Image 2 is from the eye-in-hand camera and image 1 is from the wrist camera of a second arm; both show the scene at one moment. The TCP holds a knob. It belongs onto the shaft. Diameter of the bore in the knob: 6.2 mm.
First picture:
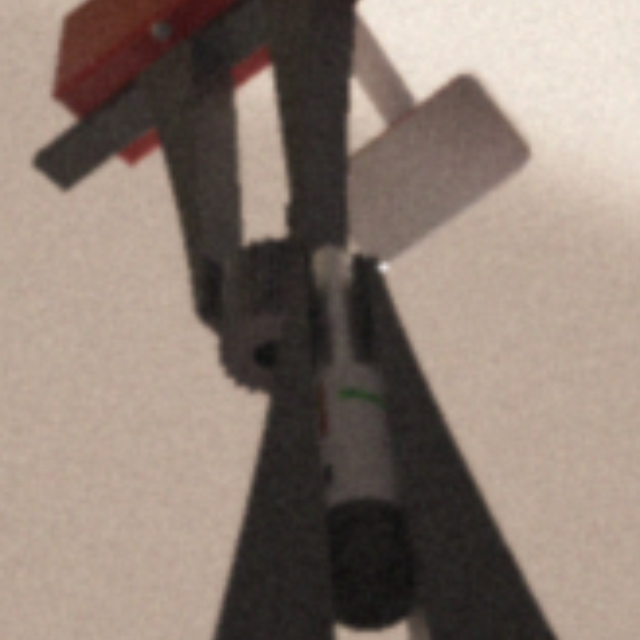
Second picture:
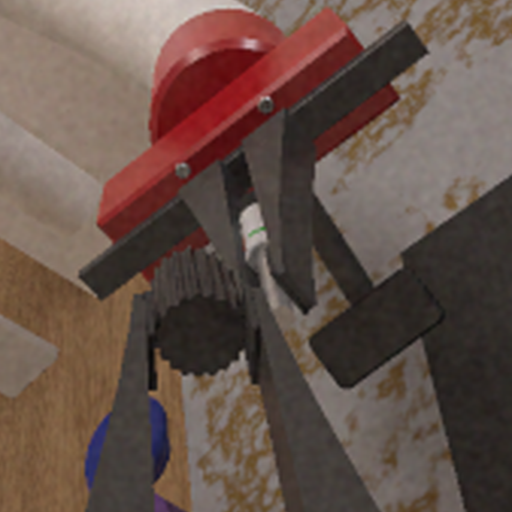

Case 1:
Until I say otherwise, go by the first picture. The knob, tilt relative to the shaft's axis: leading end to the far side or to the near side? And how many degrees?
3° to the far side

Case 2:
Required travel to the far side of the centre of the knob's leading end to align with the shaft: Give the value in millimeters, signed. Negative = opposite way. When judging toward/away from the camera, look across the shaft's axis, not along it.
-18
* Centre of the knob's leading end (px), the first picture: (270, 355)
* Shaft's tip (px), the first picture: (329, 261)
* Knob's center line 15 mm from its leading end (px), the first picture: (272, 301)
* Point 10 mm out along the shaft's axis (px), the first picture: (326, 230)
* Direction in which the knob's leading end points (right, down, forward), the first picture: [-0.01, 0.53, -0.85]
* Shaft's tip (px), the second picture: (281, 318)
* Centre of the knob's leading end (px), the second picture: (192, 286)
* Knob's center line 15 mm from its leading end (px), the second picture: (198, 318)
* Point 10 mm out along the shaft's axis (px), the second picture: (286, 340)
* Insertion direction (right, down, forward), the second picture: [-0.01, -0.37, 0.93]
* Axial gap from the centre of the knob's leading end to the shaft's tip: 1 mm
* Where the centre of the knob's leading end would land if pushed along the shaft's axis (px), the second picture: (192, 285)
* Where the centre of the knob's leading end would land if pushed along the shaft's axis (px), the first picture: (271, 357)

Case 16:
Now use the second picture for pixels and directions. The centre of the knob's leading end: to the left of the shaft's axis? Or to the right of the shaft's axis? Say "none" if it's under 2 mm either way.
Left
